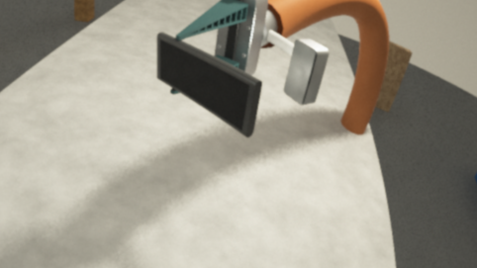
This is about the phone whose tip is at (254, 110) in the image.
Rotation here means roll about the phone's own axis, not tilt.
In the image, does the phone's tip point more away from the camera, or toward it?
Toward
